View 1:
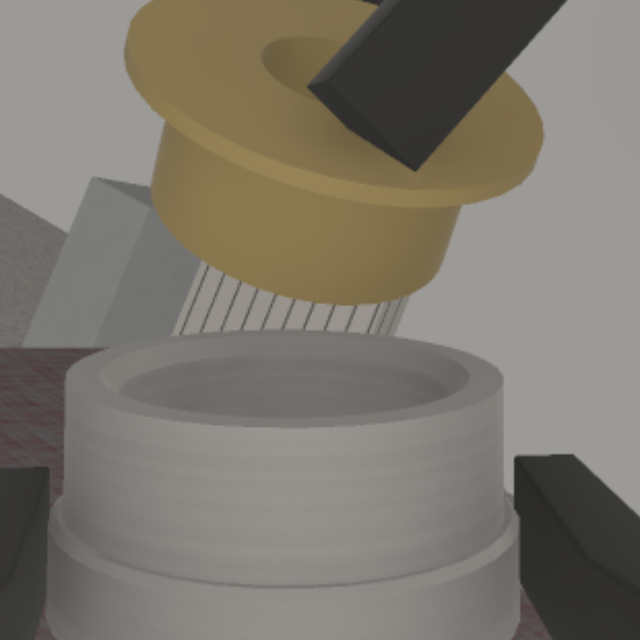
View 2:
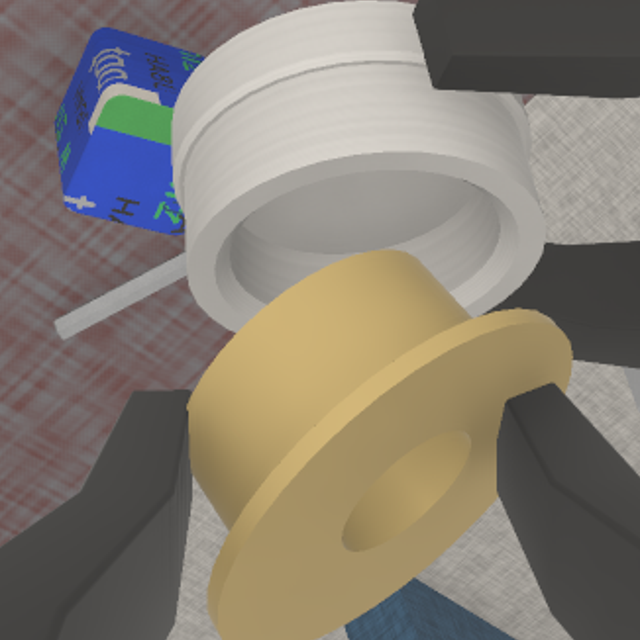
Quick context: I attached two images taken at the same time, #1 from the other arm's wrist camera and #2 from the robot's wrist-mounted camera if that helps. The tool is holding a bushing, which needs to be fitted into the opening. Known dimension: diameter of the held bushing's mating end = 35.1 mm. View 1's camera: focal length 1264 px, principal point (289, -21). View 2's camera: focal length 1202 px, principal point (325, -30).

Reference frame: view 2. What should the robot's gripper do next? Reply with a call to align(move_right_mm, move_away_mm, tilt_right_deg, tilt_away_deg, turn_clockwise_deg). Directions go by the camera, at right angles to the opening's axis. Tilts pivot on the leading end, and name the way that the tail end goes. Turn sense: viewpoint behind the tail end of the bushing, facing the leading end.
align(8.5, 5.5, -29, 2, 0)
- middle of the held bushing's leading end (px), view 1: (298, 210)
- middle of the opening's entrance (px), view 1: (284, 370)
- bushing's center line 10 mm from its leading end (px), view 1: (319, 136)
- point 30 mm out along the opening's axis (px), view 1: (286, 90)
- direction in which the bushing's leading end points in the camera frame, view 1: [-0.23, 0.91, 0.35]
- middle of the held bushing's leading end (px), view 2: (311, 366)
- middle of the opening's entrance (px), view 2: (368, 261)
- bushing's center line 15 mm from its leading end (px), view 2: (389, 467)
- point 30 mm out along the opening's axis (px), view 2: (404, 495)
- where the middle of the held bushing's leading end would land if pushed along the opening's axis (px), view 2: (298, 247)
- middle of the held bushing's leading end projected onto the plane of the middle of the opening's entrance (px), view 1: (298, 351)

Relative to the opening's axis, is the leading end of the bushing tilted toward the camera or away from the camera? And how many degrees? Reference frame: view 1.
away, 26°

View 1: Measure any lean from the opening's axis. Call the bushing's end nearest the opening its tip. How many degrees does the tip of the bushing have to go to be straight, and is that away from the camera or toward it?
26°, toward the camera
